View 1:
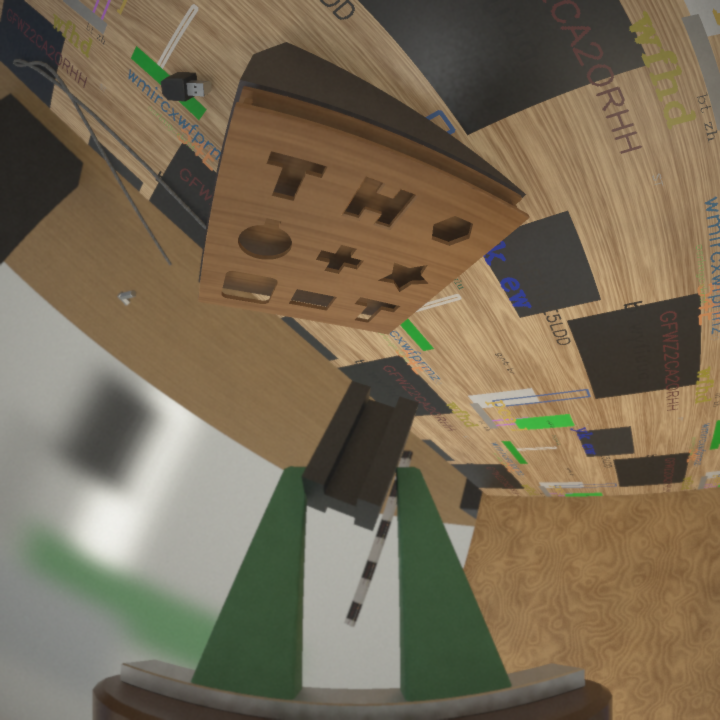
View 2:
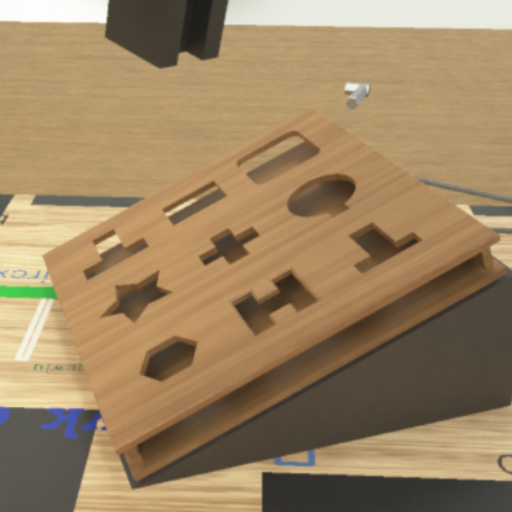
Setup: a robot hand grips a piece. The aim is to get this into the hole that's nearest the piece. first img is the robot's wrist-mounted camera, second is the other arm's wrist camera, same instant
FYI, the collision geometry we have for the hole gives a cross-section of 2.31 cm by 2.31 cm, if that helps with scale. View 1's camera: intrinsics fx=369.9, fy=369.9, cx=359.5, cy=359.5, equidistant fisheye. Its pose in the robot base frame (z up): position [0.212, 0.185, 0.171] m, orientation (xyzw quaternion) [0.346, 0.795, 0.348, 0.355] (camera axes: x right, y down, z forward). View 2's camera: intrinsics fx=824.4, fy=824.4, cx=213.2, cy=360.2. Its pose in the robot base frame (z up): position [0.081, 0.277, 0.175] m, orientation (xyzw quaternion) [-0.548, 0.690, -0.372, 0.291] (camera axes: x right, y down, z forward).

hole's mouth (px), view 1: [379, 205]
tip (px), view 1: [381, 412]
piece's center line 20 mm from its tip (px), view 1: [359, 461]
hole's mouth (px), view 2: [272, 299]
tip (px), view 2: [161, 47]
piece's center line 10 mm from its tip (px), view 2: [167, 9]
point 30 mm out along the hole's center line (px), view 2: [240, 227]
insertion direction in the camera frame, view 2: [0.37, 0.70, 0.62]
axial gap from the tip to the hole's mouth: 87 mm
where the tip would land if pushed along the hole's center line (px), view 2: [266, 288]
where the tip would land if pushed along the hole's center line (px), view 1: [369, 215]

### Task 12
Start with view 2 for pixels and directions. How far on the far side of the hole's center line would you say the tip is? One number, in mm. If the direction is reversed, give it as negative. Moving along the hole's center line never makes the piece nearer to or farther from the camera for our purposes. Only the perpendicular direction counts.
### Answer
8

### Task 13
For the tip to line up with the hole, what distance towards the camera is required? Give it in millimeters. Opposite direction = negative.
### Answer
8

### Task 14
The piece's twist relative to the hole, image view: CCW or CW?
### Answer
CCW

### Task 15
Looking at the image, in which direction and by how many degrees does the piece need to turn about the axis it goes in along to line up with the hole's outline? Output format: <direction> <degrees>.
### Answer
clockwise 26

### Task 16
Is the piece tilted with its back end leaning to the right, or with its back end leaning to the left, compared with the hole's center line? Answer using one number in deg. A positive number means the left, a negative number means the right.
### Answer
-31

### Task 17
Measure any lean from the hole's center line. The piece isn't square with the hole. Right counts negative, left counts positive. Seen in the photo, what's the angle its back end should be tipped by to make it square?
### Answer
31°

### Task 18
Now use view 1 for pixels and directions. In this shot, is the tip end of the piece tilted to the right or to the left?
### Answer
It's tilted to the right.

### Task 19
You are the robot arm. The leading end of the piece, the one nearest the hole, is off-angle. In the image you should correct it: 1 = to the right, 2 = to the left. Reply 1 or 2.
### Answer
2
